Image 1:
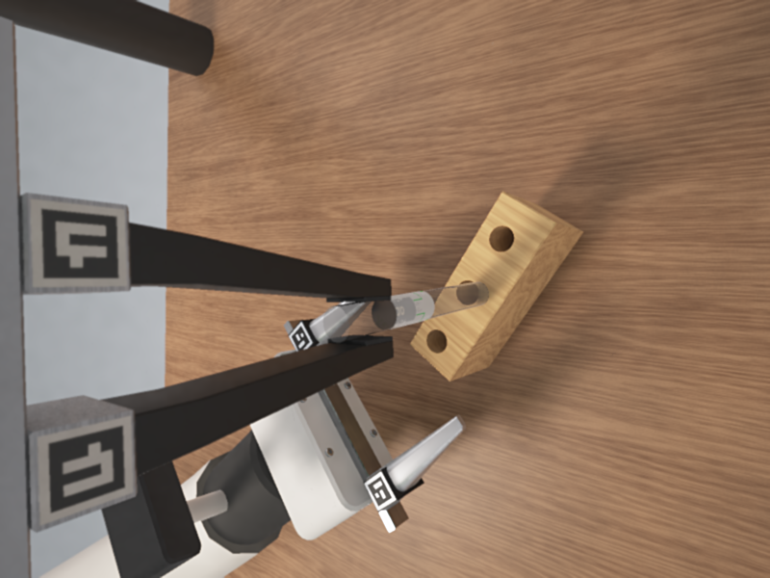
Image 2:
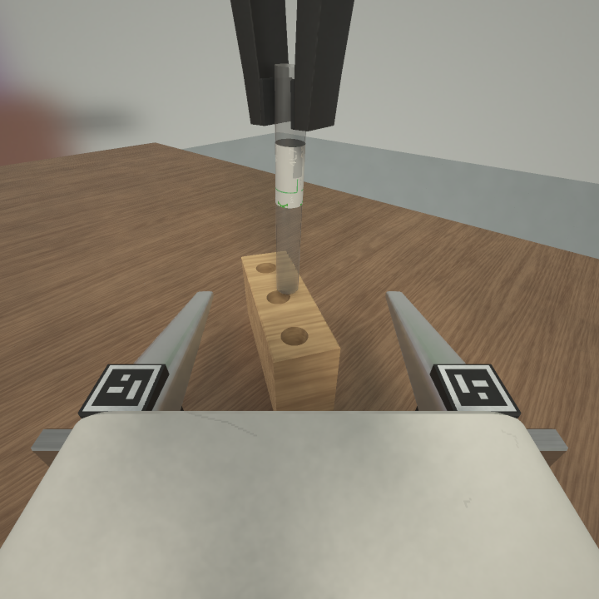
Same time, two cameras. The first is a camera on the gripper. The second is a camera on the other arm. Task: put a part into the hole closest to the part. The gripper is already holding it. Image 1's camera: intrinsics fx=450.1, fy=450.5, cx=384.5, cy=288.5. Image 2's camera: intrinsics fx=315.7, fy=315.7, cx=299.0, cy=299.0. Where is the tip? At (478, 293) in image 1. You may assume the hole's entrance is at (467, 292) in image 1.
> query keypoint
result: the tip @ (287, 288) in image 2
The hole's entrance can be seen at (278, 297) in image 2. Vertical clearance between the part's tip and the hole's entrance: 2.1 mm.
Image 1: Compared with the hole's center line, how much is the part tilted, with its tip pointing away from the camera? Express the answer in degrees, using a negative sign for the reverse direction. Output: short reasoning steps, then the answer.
If it were straight, the part would be seen about 26° from end-on
It's seen about 28° from end-on
Its back end leans 28 - 26 = 2° further from the camera, so its tip points nearer to the camera
Answer: -2

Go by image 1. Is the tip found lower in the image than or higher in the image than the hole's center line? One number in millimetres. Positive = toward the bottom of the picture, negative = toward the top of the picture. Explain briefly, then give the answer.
Tip at (478, 293), hole at (467, 292)
Gap along the axis ≈ 2.1 mm
Pushed straight in, it lands at (480, 293)
Its miss has a component of 1.5 px toward the bottom of the picture
Scale that way ≈ 1.89 px/mm
Offset = 1.5 / 1.89 = 0.8 mm
Answer: 0.8

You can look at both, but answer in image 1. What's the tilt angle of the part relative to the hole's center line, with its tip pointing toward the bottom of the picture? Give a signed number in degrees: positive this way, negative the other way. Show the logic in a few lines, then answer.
Tip at (478, 293)
50 mm back along its center line: (424, 305)
If it were straight, that would be at (427, 296)
The difference has a component of 8.5 px toward the bottom of the picture
At about 2.31 px/mm, that's 8.5 / 2.31 = 3.7 mm
Its back end leans asin(3.7 / 50) = 4° that way, so its tip points toward the top of the picture
Answer: -4

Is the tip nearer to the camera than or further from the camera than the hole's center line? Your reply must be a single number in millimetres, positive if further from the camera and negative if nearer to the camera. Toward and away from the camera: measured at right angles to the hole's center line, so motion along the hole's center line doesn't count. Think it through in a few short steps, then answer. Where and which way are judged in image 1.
Image 1: tip at (478, 293), hole at (467, 292)
Image 2: tip at (287, 288), hole at (278, 297)
Let g be the gap along the axis, d the offset away from image 1's camera, and s the offset downward in image 1
s ≈ 0.8 mm
In image 1 it looks -5.7 mm out along the axis: 0.45 g + 0.89 d = -5.7
In image 2 it looks 4.7 mm out along the axis: 0.81 g - 0.45 d - 0.38 s = 4.7
Solving: g = 2.0 mm, d = -7.4 mm
Answer: -7.4

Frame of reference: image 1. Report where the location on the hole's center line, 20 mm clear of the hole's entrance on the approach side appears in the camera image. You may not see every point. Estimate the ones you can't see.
(449, 293)

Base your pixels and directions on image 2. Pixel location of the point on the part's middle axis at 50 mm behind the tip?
(289, 206)

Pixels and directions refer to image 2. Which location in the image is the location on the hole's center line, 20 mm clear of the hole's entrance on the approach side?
(277, 266)

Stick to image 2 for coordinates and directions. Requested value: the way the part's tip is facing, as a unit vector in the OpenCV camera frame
[-0.04, 0.76, 0.65]

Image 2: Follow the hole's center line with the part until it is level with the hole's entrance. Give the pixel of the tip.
(287, 291)
